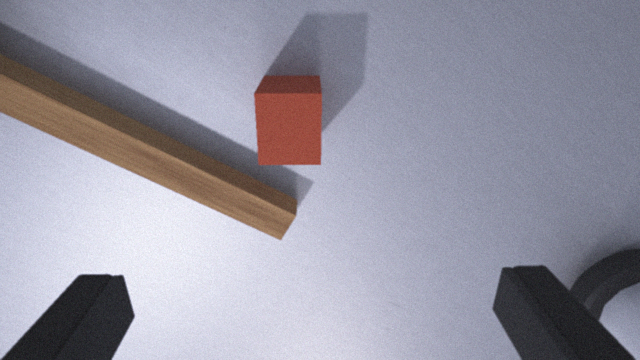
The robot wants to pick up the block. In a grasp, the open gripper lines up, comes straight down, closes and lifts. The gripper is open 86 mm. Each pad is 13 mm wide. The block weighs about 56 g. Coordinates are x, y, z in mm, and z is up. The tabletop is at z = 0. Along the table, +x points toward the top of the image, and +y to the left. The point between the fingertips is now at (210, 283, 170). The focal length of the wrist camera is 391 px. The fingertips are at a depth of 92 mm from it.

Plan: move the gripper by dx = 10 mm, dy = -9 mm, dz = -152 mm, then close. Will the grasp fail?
No
